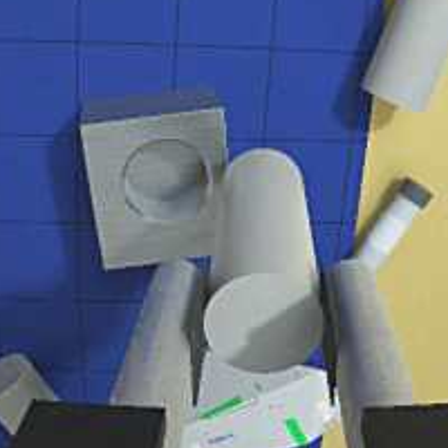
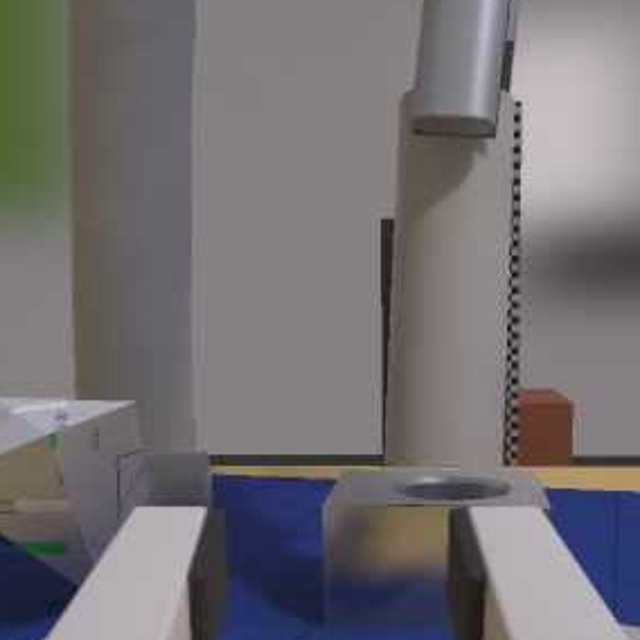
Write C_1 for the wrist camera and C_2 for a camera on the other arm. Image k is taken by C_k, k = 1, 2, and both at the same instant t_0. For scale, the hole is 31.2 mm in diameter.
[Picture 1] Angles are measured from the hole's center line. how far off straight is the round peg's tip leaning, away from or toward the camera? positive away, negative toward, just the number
+4°

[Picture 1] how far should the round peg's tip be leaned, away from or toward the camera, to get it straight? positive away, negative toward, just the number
-4°

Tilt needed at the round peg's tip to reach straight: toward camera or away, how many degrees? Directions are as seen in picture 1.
Toward, 4°

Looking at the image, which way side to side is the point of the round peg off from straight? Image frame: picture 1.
Right

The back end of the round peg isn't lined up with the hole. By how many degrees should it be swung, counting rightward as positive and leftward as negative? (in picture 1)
+10°

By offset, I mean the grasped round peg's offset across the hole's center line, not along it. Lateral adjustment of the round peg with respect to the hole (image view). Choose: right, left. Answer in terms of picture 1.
Left

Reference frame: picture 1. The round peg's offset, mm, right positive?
32.4 mm
